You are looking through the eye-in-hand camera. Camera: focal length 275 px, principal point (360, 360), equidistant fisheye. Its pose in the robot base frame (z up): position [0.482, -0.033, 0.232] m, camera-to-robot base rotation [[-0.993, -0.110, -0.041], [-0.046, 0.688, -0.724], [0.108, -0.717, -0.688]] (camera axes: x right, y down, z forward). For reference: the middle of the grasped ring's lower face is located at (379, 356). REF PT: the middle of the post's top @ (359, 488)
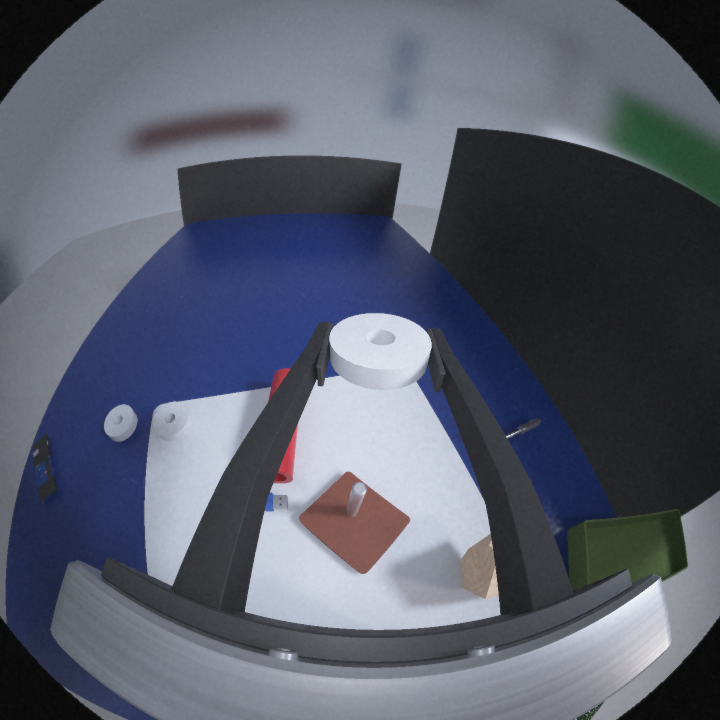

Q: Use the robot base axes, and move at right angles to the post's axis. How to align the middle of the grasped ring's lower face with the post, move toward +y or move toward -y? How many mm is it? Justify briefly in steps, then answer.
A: Move to the right ≈ 7.2 mm, along [-0.98, 0.19, 0.00]
Move further from the camera ≈ -29.5 mm, along [-0.19, -0.98, 0.00]
y: 7.2 × 0.19 + -29.5 × -0.98 = 30.3 mm
So: 30.3 mm +y

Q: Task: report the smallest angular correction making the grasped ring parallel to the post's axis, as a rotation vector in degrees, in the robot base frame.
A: [-6, -5, 0]

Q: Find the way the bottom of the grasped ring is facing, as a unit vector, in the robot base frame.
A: [-0.08, 0.11, -0.99]

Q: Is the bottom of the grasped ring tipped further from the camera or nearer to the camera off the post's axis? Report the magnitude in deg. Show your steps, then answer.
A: If it were straight, the grasped ring would be seen about 48° from end-on
It's seen about 54° from end-on
Its top leans 54 - 48 = 6° further from the camera, so its bottom points nearer to the camera
So: 6 degrees nearer

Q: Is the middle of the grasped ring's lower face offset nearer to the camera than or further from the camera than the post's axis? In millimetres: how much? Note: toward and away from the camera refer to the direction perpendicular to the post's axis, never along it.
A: 29.5 mm further

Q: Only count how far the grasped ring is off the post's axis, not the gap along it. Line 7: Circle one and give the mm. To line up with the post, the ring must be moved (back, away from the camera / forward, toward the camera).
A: Forward, toward the camera, 29.5 mm

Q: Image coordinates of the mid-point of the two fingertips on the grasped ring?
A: (379, 334)

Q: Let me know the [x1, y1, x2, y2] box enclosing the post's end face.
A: [353, 483, 365, 493]

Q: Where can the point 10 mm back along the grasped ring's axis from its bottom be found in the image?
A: (380, 337)

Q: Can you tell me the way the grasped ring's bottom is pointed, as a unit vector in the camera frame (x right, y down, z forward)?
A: [-0.03, 0.79, 0.61]

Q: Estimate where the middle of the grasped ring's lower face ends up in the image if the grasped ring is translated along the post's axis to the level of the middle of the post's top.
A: (359, 446)
